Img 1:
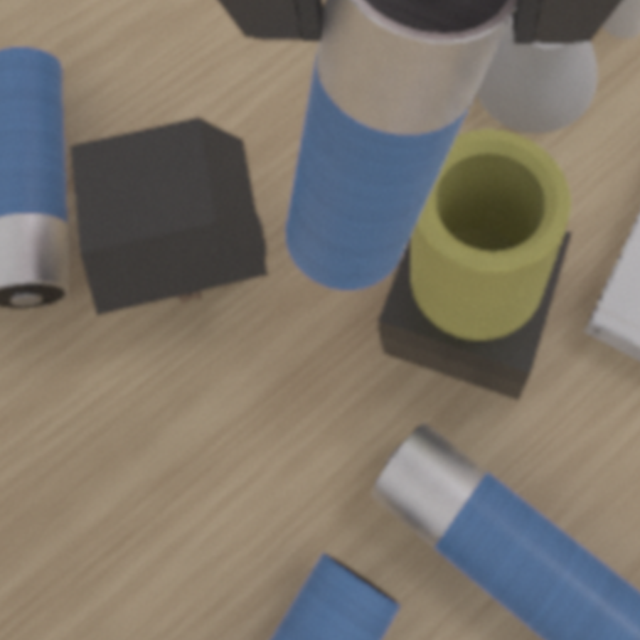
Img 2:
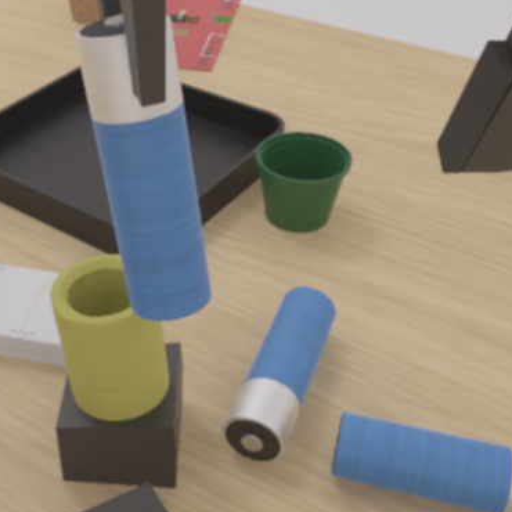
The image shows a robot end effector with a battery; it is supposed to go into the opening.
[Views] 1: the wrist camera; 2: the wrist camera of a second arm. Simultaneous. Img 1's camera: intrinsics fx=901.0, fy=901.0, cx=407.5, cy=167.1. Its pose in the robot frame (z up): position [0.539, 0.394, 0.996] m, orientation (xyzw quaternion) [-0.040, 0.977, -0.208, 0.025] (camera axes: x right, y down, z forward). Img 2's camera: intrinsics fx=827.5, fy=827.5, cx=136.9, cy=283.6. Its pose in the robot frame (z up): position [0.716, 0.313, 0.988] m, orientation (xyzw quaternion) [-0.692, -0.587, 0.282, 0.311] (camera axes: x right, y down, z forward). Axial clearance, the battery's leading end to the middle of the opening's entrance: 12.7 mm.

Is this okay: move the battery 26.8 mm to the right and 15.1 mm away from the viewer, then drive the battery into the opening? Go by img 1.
No. Tilt the battery's back end 11° to the left, pivoting on its tip. Then make that move, and guide it straight in.
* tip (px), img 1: (344, 235)
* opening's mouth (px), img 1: (491, 196)
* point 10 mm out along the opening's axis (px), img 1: (495, 171)
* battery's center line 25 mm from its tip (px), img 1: (366, 165)
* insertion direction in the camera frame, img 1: [0.00, 0.48, 0.87]
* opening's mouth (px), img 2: (102, 286)
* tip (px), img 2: (171, 300)
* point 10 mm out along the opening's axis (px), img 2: (97, 259)
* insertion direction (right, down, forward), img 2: [0.11, 0.76, 0.64]
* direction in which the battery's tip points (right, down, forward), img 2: [0.17, 0.86, 0.48]
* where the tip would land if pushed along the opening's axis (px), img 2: (175, 335)
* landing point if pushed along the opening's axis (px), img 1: (349, 263)
